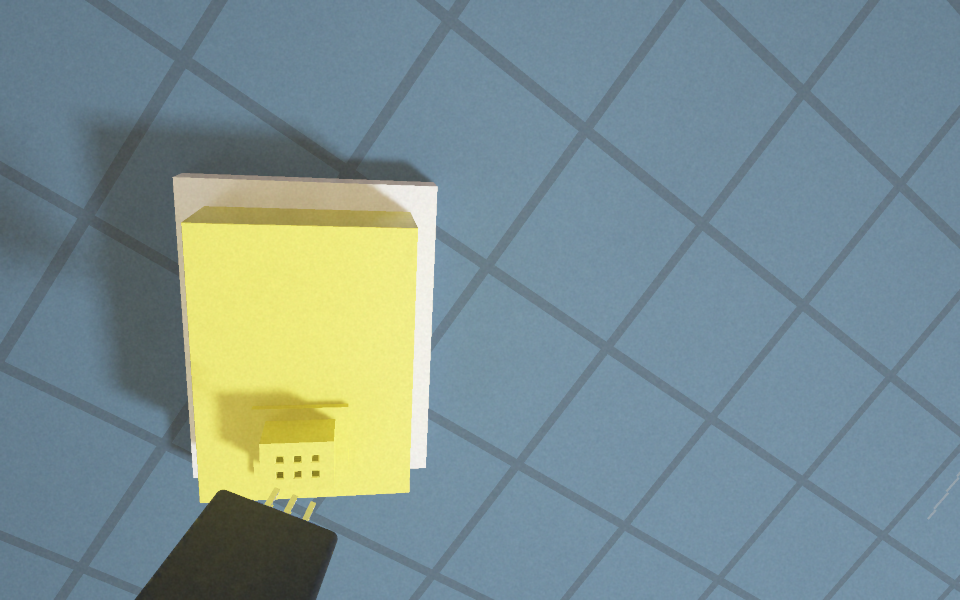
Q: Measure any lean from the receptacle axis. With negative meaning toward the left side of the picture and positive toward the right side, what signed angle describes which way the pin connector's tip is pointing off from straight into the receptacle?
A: +11°
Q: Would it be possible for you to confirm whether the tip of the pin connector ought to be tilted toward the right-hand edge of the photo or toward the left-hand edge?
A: It ought to be tilted toward the left-hand edge.
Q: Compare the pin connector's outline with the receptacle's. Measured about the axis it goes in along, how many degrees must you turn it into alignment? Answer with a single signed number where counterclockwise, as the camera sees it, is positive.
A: +20 degrees
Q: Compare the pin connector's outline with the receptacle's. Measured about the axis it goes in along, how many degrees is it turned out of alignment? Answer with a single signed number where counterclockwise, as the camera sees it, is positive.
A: -20 degrees
